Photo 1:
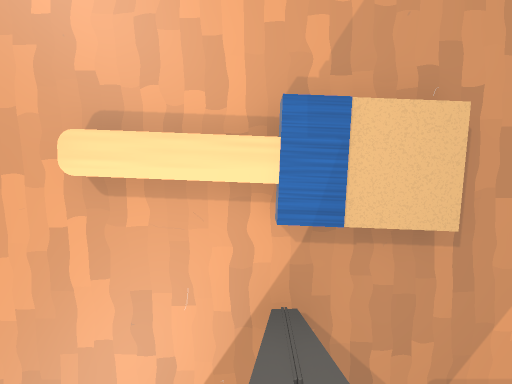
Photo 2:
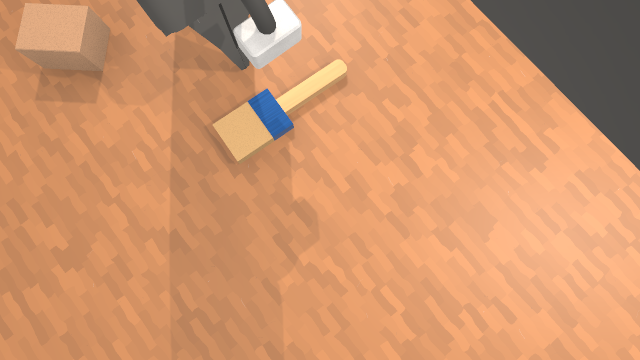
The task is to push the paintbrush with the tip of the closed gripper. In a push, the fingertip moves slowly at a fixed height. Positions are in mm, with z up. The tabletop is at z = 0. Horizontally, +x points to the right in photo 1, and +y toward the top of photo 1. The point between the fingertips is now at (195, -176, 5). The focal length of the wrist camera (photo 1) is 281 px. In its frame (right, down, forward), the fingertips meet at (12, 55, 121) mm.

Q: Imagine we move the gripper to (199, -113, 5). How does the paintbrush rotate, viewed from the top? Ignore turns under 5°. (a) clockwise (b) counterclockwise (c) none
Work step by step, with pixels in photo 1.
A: The push goes from (284, 320) to (295, 172).
In photo 1, it goes mostly up.
The center of mass is at (297, 161).
The push's line passes through the center of mass.
Pushing up, through the center of mass, slides it with almost no turn.
Answer: c
